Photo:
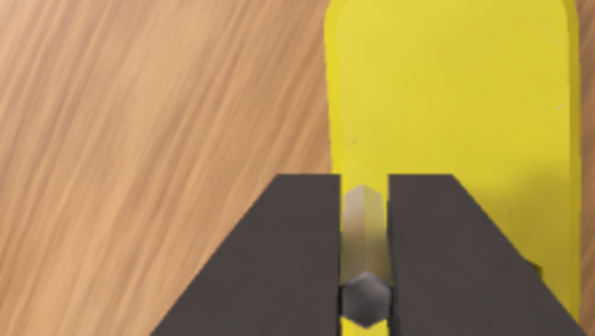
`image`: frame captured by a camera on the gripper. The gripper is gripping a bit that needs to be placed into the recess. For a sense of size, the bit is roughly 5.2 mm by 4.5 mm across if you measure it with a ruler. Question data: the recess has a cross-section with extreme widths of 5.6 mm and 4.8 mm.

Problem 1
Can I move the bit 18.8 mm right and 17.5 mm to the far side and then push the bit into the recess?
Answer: No. Swing the bit's tail end 3 degrees left, pivoting on its tip. Turn it 3 degrees counterclockwise, as seen from its tail end. Then make that move, and guide it straight in.
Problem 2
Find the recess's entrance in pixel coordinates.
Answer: (525, 278)
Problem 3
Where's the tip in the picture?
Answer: (362, 204)
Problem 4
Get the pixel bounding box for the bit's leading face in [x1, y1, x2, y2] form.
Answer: [344, 184, 381, 223]
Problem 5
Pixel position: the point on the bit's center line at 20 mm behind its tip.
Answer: (364, 248)
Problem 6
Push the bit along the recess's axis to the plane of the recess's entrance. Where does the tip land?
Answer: (365, 182)
